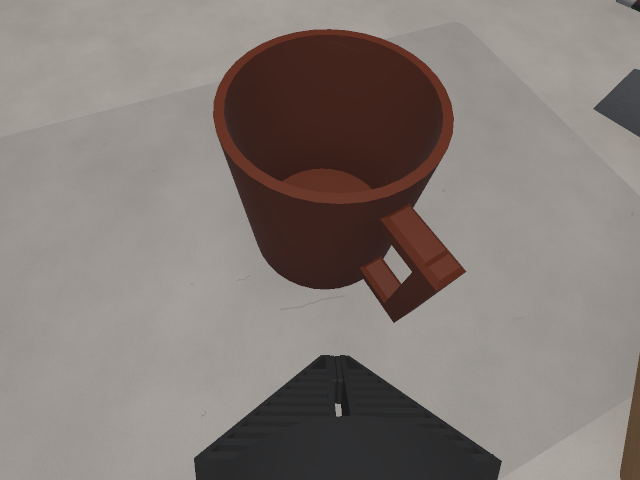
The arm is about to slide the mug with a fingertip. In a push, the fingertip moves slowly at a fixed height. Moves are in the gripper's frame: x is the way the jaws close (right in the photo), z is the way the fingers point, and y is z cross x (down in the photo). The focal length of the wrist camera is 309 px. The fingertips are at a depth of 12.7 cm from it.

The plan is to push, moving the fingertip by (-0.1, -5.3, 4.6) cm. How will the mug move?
It slides along with almost no turn.

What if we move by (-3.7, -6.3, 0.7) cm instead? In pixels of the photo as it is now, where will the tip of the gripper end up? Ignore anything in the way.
(241, 208)

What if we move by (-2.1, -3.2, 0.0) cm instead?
(283, 294)

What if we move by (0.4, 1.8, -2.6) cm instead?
(347, 461)

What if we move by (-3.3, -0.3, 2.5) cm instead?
(263, 325)

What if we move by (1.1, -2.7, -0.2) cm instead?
(365, 309)
